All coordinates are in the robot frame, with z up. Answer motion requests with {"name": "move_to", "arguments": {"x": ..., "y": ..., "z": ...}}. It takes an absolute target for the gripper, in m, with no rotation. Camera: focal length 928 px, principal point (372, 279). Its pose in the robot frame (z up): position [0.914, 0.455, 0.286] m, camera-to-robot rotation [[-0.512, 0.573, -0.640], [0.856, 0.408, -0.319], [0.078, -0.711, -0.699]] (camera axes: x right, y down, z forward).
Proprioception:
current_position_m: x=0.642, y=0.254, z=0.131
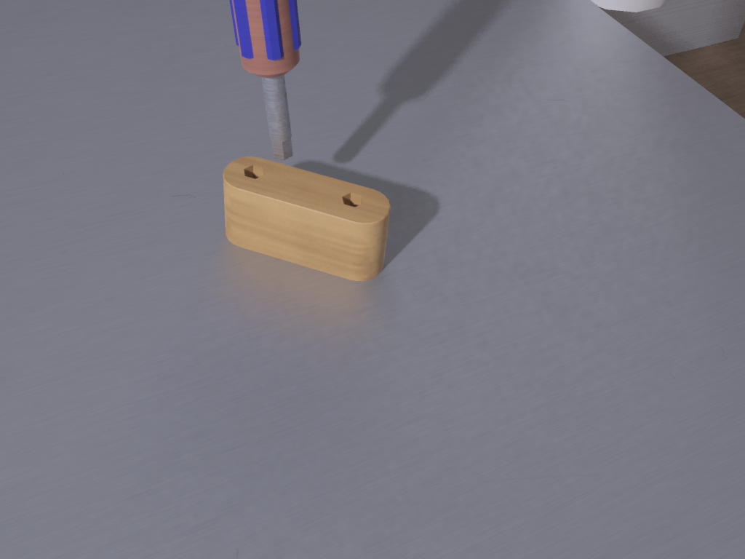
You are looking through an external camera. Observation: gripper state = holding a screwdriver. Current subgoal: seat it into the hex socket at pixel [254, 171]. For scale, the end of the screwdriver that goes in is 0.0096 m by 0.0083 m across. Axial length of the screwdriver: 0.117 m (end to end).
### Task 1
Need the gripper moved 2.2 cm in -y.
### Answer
{"name": "move_to", "arguments": {"x": 0.642, "y": 0.232, "z": 0.131}}
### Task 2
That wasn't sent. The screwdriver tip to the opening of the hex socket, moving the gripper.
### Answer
{"name": "move_to", "arguments": {"x": 0.659, "y": 0.250, "z": 0.130}}
